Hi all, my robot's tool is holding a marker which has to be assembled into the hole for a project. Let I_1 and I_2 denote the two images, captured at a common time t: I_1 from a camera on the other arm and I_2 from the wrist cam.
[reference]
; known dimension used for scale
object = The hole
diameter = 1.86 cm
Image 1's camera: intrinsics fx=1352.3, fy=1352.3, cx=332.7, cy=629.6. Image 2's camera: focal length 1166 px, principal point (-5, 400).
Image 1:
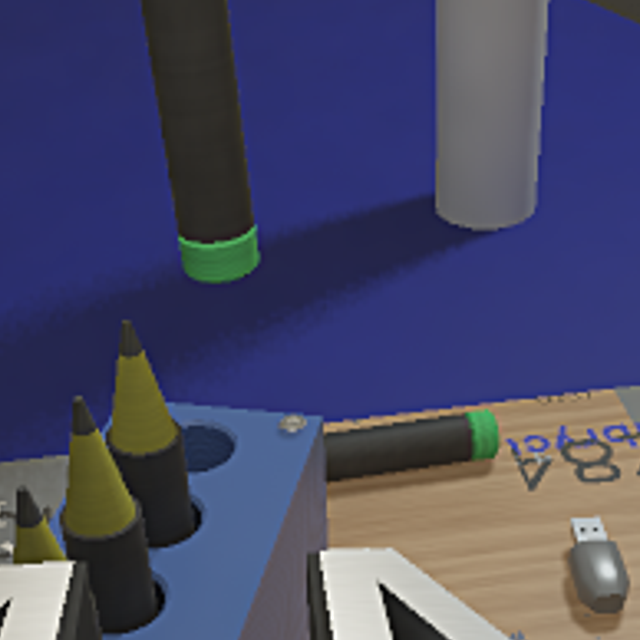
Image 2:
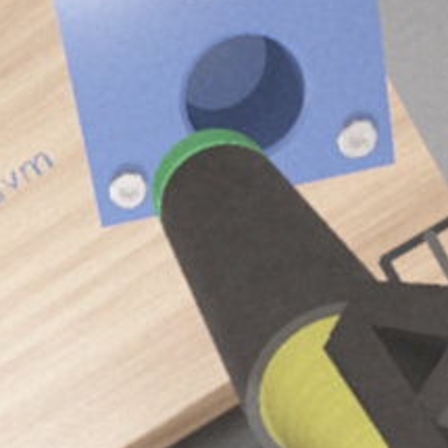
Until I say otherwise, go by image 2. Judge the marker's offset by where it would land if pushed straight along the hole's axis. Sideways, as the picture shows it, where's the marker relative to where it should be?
Too far left

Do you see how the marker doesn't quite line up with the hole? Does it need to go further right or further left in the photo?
It needs to go further right.

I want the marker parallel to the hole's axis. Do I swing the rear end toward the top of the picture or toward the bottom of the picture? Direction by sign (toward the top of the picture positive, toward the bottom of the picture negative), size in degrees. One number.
1

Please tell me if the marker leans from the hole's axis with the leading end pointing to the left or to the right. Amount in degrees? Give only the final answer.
Left, 3°

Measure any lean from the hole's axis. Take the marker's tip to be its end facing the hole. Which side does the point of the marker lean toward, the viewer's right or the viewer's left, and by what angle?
The viewer's left, 3°

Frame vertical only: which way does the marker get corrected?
Toward the top
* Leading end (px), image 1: (221, 268)
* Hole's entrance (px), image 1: (191, 446)
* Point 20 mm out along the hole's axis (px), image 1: (181, 366)
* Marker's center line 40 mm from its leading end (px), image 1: (192, 58)
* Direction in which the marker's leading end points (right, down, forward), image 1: [0.08, 0.76, 0.65]
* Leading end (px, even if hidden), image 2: (210, 187)
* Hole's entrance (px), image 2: (245, 96)
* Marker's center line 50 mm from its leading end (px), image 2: (308, 339)
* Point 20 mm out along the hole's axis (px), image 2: (265, 121)
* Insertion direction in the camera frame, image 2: [0.06, -0.41, 0.91]
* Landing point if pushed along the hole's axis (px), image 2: (180, 121)
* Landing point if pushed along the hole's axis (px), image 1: (239, 446)

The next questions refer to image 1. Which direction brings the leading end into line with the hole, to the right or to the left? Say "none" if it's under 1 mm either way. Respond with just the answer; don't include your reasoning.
Left
